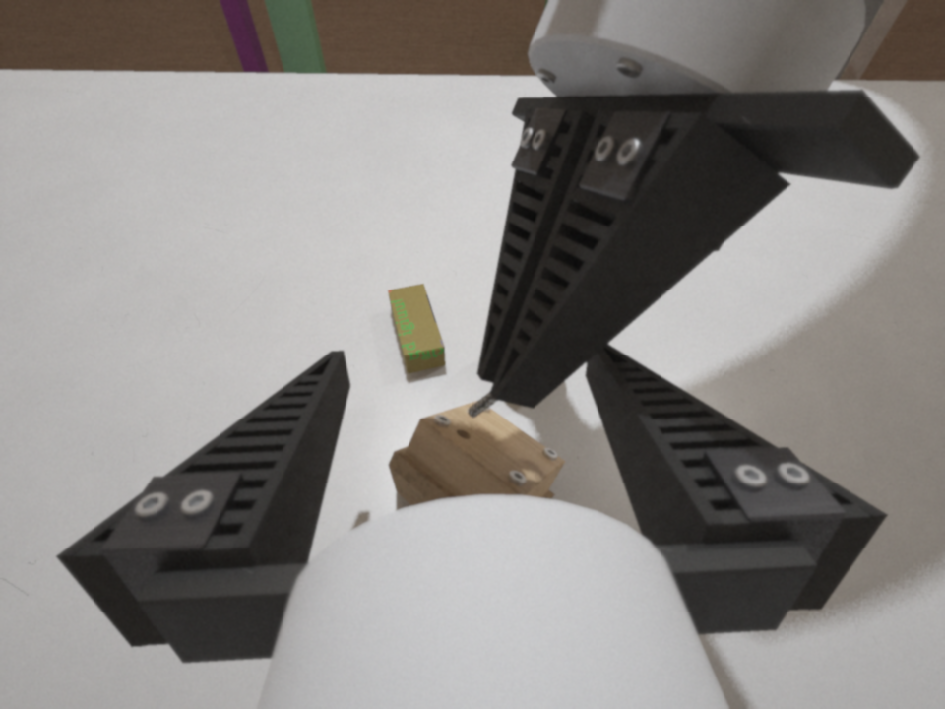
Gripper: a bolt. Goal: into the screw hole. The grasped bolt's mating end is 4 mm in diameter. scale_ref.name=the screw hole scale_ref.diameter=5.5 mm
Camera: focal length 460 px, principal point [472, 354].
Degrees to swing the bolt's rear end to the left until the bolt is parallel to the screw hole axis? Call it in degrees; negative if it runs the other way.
20

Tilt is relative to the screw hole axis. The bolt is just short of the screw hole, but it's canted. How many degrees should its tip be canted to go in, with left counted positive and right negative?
-20°

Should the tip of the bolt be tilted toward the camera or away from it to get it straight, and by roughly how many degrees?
Toward the camera, 21°

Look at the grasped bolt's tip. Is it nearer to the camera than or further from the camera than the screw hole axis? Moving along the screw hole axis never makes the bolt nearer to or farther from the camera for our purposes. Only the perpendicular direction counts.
nearer

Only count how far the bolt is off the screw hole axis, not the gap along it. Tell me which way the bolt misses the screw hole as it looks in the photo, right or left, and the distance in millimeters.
Left, 1 millimeter

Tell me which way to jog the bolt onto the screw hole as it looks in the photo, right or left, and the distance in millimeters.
Right, 1 millimeter
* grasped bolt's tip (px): [471, 412]
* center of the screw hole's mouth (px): [463, 434]
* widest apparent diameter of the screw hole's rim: 16 px
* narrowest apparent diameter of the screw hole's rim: 7 px
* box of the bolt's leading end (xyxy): [466, 407, 476, 418]
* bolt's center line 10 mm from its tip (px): [490, 398]
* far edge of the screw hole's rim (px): [465, 431]
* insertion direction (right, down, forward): [-0.41, 0.86, 0.30]
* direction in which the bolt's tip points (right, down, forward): [-0.60, 0.52, 0.61]
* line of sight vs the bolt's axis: 48 deg

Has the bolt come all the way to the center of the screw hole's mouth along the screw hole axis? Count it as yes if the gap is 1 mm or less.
no
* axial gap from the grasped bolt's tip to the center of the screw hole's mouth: 12 mm
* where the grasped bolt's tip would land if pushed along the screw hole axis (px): [457, 442]
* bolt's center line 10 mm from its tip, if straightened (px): [484, 386]
